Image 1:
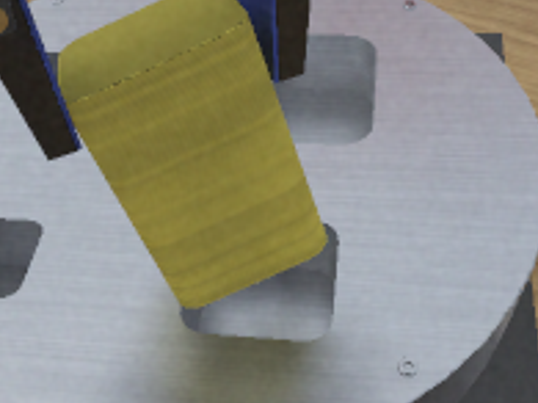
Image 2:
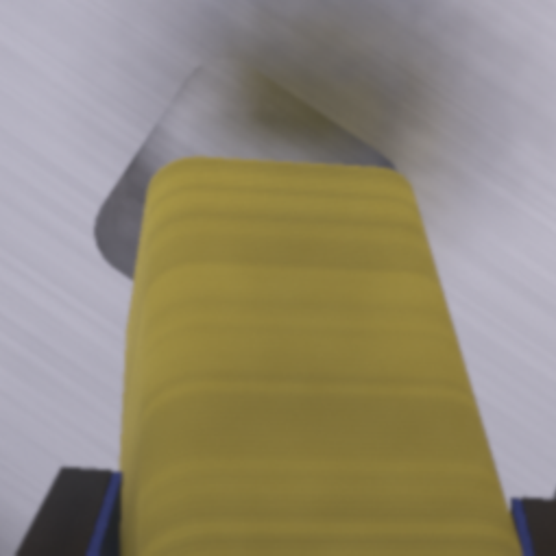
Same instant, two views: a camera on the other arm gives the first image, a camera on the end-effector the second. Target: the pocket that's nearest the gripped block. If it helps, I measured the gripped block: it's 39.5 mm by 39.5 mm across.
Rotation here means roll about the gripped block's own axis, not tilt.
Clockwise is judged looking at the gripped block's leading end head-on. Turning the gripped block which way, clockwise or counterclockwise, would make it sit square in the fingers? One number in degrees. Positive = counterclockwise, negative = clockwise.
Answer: -9
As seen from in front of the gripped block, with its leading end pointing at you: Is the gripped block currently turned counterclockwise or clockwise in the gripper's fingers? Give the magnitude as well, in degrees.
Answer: Counterclockwise, 9°
